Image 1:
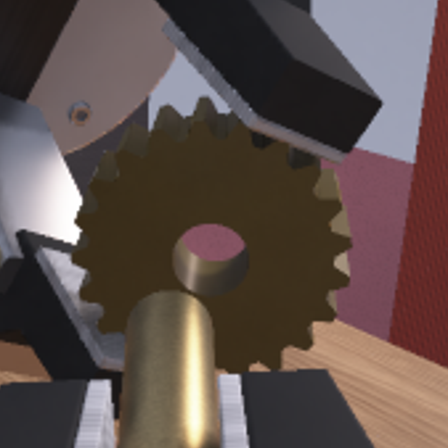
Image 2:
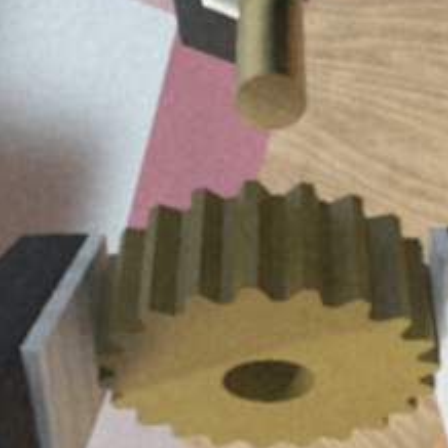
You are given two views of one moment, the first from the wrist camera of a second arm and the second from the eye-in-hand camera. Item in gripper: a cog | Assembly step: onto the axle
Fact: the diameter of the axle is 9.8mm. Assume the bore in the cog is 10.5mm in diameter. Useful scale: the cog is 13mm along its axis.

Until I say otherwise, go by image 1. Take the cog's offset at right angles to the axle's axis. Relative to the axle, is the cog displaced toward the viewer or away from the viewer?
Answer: Away from the viewer

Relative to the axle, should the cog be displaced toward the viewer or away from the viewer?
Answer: Toward the viewer

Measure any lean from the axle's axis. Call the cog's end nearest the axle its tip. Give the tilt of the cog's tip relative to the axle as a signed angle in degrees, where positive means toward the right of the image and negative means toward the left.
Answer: -4°

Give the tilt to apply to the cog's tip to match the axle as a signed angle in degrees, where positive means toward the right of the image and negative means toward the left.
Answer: +4°

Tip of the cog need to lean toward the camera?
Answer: No

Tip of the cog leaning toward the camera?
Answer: Yes

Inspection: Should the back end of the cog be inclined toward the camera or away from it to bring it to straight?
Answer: The back end should be inclined 2° toward the camera.

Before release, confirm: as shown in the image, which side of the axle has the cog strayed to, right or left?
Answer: Right
